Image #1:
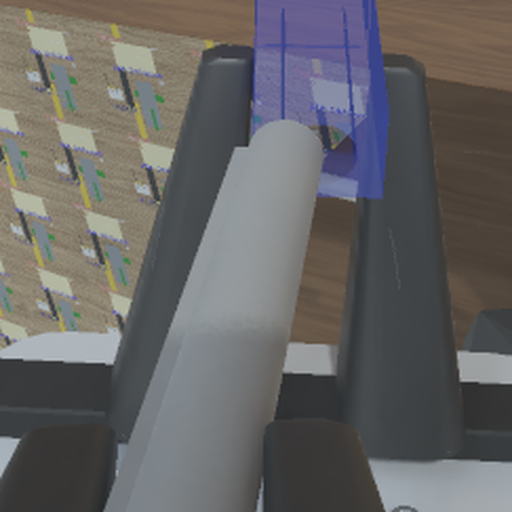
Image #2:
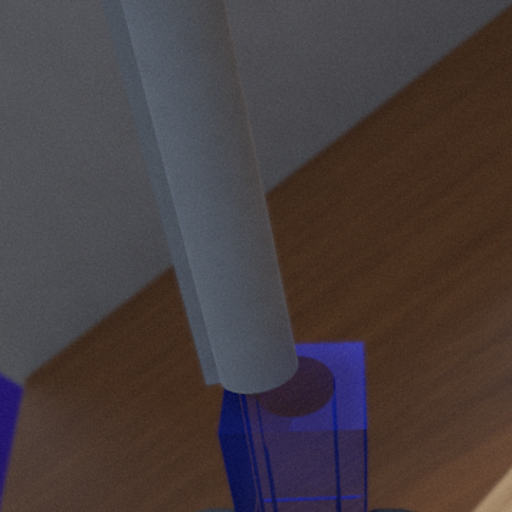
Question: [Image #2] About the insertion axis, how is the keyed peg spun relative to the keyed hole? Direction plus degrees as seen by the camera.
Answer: CCW 5.5°

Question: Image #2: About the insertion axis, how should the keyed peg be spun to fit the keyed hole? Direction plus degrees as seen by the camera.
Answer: CW 5.5°

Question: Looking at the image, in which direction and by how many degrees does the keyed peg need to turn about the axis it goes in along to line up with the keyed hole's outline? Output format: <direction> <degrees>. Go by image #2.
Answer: clockwise 5.5

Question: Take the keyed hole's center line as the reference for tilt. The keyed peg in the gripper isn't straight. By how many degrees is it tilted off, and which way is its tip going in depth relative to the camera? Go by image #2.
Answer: 15.7°, tip toward the camera

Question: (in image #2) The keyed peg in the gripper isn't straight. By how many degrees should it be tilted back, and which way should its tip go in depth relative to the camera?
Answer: 15.7°, tip away from the camera

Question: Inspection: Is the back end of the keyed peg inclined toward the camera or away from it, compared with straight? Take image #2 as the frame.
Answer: The back end is inclined 15.7° away from the camera.

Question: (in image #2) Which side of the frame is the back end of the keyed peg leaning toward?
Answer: Left

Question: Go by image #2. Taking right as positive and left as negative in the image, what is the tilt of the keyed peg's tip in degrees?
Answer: 4.4°

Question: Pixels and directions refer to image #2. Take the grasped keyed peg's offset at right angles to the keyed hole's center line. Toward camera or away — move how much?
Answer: 2 mm toward the camera.

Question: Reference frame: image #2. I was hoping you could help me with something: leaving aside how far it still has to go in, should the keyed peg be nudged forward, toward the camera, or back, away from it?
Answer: forward

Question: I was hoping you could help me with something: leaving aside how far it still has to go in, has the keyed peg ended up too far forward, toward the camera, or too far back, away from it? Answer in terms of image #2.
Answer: back

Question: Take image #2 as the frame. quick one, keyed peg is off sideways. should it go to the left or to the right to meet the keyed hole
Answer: to the right

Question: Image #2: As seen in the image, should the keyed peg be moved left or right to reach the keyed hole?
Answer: Right

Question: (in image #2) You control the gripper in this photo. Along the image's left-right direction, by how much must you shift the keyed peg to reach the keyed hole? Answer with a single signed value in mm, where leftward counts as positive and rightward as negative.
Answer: -4 mm
